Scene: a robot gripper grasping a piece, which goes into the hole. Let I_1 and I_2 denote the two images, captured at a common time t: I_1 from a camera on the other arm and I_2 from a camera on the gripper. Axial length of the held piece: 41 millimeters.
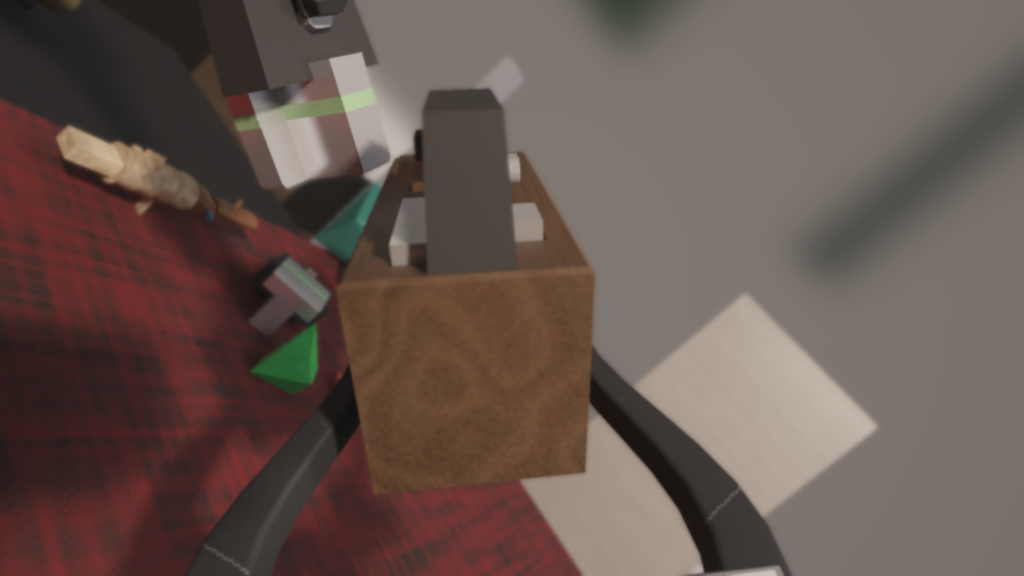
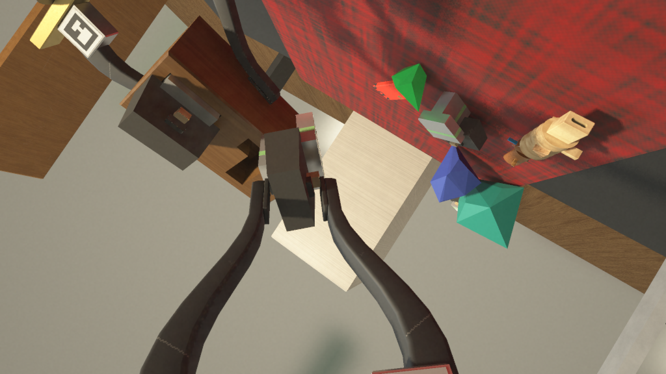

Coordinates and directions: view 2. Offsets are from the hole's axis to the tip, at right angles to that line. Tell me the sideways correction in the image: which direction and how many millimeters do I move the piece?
Left, 14.4 mm
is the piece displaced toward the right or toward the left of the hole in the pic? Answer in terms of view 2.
toward the right
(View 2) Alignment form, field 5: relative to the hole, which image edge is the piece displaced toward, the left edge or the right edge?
Right edge
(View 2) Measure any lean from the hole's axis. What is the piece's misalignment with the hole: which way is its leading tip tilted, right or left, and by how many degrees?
Left, 6 degrees
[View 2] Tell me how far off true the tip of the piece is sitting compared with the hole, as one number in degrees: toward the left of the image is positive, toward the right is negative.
6°
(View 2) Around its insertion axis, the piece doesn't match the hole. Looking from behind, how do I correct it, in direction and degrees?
Counter-clockwise by 30°
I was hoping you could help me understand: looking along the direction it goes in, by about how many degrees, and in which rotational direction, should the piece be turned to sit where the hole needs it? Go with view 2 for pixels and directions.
30° counterclockwise
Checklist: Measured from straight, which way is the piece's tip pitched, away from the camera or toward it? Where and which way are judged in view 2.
The tip is pitched 7° away from the camera.
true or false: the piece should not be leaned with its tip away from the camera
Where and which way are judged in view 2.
true
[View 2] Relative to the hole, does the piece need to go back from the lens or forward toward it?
Back from the lens, 24.1 mm.
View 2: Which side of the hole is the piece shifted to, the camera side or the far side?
The camera side, 24.1 mm.
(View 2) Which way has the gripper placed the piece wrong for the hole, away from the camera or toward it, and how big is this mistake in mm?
Toward the camera, 24.1 mm.
